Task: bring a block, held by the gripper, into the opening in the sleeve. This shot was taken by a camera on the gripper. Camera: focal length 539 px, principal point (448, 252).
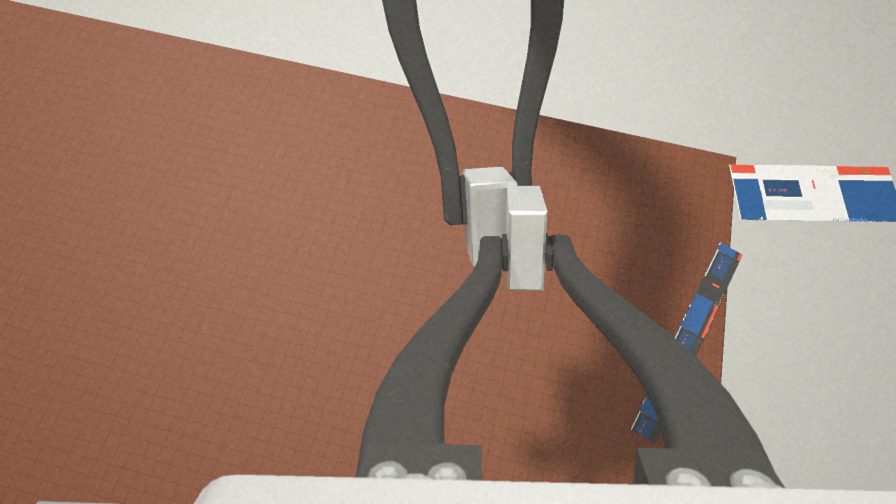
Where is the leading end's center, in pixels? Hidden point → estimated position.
(522, 220)

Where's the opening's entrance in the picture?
(494, 225)

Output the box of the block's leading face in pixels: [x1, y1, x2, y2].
[507, 187, 536, 252]

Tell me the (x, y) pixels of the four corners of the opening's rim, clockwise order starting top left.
(475, 190), (511, 187), (511, 259), (478, 262)

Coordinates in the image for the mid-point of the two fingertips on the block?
(524, 241)

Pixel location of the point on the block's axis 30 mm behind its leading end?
(526, 251)

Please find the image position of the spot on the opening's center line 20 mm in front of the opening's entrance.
(505, 245)

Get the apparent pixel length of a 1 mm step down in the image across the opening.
2.7

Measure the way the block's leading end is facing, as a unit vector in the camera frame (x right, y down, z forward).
[0.08, -0.36, 0.93]

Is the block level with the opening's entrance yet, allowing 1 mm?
yes

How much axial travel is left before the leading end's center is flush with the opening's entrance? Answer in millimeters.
1 mm

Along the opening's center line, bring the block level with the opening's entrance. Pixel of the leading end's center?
(521, 219)

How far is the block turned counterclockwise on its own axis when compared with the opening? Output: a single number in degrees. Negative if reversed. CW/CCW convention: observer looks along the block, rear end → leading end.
-1.7

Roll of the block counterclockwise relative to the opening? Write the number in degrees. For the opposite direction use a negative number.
-1.7

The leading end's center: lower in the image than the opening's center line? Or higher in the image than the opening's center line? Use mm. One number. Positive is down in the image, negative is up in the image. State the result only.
-2

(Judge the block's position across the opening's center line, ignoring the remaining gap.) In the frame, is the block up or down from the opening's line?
It's up from the line in the frame.

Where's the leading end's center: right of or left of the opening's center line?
right

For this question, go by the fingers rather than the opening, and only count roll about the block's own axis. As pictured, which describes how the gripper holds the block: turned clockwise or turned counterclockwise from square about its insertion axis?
It's held turned clockwise from square.

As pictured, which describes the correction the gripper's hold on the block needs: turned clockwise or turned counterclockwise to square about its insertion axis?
It needs to be turned counterclockwise.

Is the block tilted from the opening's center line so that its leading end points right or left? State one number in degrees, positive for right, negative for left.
9.9

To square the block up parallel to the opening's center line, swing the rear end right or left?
right
